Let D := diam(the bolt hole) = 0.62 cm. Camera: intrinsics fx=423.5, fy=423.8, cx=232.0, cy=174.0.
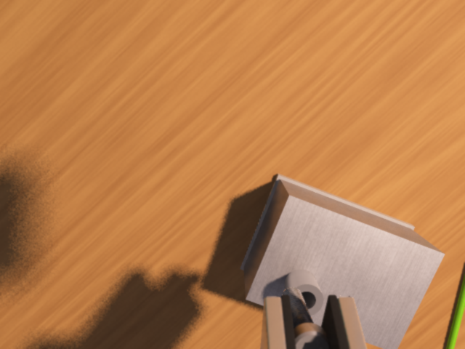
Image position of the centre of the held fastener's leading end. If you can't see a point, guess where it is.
(291, 295)

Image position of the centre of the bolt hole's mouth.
(306, 300)

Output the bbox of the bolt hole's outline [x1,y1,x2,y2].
[296, 291, 315, 309]

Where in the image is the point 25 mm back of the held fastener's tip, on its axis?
(309, 344)

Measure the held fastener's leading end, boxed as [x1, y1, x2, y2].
[281, 286, 301, 305]

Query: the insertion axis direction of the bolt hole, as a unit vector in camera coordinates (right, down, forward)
[0.00, -0.18, 0.98]

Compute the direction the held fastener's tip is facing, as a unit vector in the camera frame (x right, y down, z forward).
[-0.03, -0.17, 0.98]

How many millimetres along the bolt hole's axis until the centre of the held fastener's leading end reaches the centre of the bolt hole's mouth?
9.2 mm

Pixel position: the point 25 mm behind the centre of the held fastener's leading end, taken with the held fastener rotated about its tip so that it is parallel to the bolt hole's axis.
(305, 344)

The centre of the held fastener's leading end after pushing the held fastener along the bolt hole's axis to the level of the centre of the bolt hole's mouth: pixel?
(287, 282)

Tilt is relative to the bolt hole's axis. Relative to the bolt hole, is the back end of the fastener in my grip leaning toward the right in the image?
Yes

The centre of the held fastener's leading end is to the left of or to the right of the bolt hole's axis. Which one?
Left

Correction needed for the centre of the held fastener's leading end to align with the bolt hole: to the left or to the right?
Right

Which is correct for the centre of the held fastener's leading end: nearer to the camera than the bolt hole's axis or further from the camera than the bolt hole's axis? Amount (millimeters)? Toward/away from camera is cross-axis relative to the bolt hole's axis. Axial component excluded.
Nearer, 7.8 mm

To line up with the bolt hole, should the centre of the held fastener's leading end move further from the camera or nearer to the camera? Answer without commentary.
Further
